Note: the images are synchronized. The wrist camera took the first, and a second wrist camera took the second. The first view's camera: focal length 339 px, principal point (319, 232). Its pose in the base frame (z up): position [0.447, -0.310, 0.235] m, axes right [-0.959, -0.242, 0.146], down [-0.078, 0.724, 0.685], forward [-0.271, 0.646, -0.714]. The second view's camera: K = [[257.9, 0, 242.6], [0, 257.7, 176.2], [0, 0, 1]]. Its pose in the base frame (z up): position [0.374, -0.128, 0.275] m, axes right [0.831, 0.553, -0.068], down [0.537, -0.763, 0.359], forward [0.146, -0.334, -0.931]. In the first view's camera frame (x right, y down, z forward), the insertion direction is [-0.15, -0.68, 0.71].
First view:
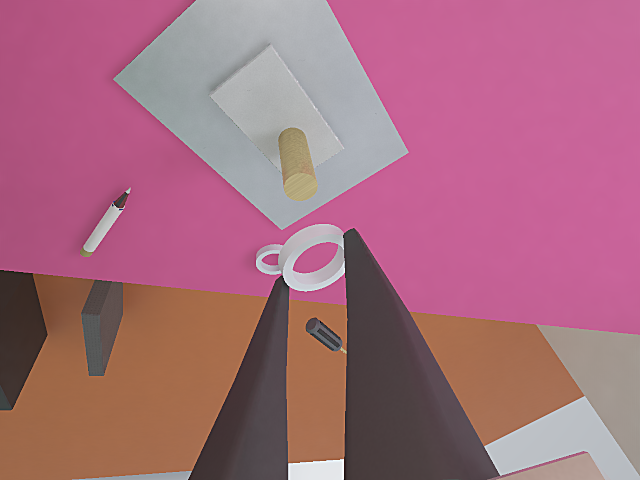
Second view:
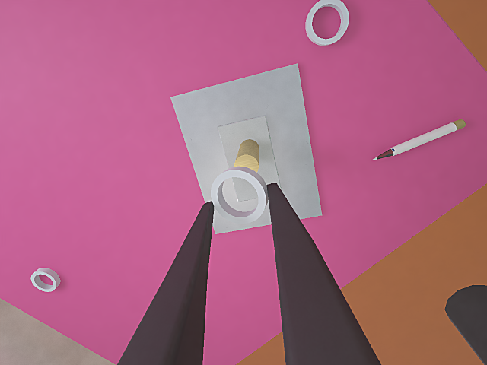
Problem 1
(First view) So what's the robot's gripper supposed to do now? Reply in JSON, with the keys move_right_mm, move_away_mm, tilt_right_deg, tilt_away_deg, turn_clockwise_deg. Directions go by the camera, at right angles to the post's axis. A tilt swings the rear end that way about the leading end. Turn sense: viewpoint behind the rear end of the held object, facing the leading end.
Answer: {"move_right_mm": -0.2, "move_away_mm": -0.4, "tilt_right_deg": -14, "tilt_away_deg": 2, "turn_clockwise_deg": 0}
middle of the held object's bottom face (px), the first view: (313, 253)
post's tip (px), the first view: (300, 187)
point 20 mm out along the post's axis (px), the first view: (304, 208)
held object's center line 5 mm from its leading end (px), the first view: (316, 259)
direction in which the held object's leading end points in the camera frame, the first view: [-0.38, -0.60, 0.70]
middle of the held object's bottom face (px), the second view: (241, 192)
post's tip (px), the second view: (246, 166)
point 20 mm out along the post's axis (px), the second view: (244, 174)
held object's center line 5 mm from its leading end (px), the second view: (239, 195)
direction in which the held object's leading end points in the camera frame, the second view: [0.31, -0.32, 0.90]
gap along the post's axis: 55 mm
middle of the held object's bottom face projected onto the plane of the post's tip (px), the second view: (246, 166)
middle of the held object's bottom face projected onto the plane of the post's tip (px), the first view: (301, 188)
